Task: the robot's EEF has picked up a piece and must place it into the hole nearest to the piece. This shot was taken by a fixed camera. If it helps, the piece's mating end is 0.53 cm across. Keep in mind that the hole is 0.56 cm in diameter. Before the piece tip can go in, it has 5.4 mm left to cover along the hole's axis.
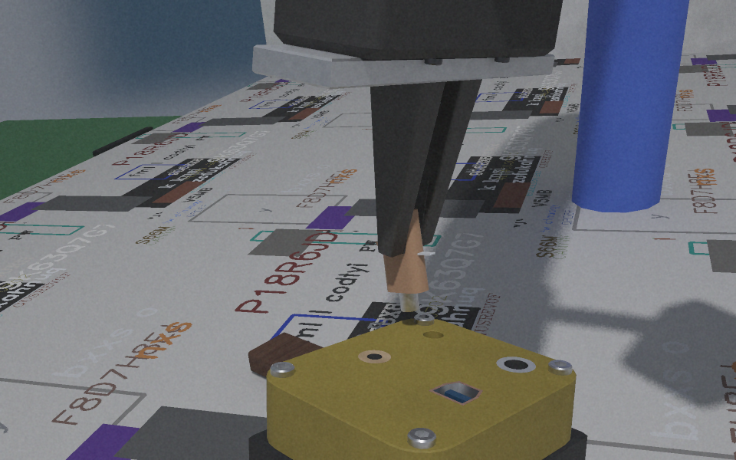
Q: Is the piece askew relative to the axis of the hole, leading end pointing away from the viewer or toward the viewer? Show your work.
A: If it were straight, the piece would be seen about 70° from end-on
It's seen about 77° from end-on
Its tail end leans 77 - 70 = 7° away from the viewer, so its leading end points toward the viewer
Answer: toward
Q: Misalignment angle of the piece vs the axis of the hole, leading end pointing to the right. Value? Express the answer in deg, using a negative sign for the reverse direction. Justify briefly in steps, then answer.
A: Leading end at (410, 309)
10 mm back along its center line: (405, 275)
If it were straight, that would be at (411, 275)
The difference has a component of 5.9 px to the left
At about 3.6 px/mm, that's 5.9 / 3.6 = 1.6 mm
Its tail end leans asin(1.6 / 10) = 9° that way, so its leading end points to the right
Answer: 9
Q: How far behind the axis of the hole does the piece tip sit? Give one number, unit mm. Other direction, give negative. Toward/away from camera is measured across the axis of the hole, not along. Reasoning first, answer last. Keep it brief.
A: Leading end at (410, 309), hole at (433, 334)
Gap along the axis ≈ 5.4 mm
Pushed straight in, it lands at (409, 327)
Its miss has a component of 5.5 px away from the viewer
Scale that way ≈ 1.31 px/mm
Offset = 5.5 / 1.31 = 4.2 mm
Answer: 4.2
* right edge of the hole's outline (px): (443, 335)
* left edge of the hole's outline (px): (423, 333)
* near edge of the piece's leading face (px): (410, 312)
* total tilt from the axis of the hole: 11°
